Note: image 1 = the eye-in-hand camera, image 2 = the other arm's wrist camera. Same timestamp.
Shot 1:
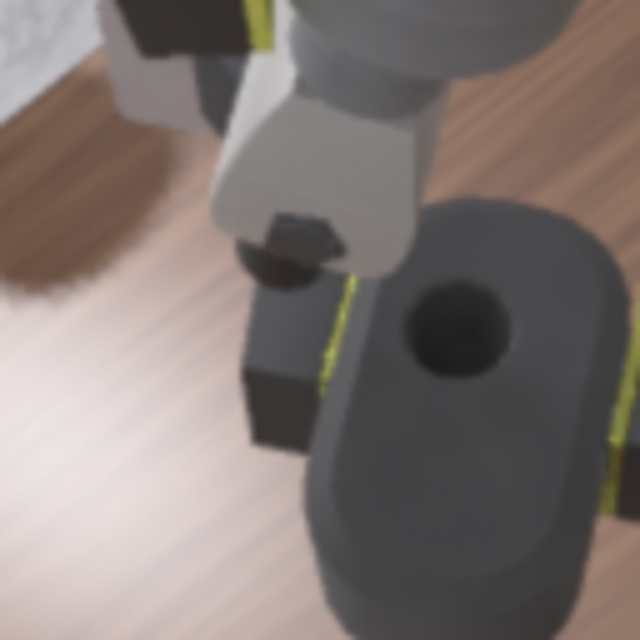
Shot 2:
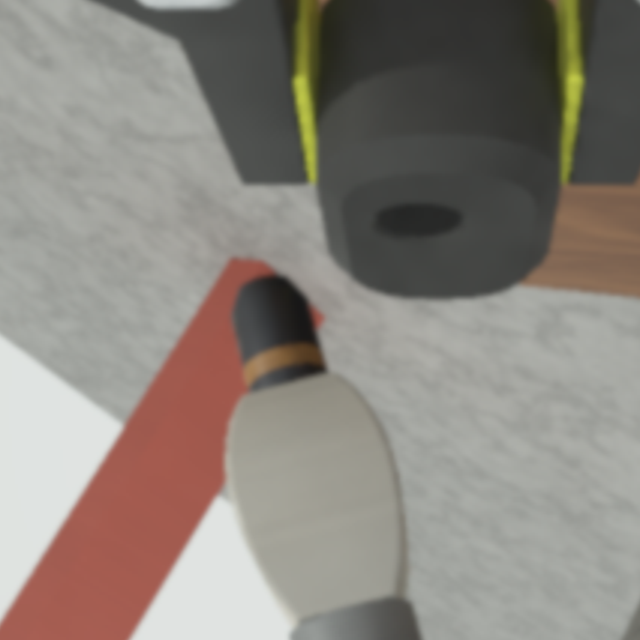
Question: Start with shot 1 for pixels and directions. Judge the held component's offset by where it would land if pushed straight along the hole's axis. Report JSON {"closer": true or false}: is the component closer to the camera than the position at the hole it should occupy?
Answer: {"closer": false}
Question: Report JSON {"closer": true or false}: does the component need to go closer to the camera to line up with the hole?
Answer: {"closer": true}
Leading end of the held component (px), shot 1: x=276, y=260
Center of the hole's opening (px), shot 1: x=459, y=329
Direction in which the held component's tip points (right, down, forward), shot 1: [-0.26, 0.36, 0.89]
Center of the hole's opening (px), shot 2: x=419, y=223
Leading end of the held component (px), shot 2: x=264, y=287
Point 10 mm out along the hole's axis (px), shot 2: x=418, y=343
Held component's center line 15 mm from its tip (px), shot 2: x=310, y=464
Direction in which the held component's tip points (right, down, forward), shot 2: [-0.27, -0.90, 0.34]
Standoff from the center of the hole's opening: 5.4 mm
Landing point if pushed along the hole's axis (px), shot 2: x=266, y=223
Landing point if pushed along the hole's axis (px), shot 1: x=284, y=295
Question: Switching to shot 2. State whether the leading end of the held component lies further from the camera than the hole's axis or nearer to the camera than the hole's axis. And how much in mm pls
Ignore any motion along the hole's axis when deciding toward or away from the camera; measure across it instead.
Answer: 0.9 mm further
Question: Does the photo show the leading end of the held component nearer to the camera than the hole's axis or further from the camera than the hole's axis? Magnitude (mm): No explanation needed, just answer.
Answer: 0.9 mm further
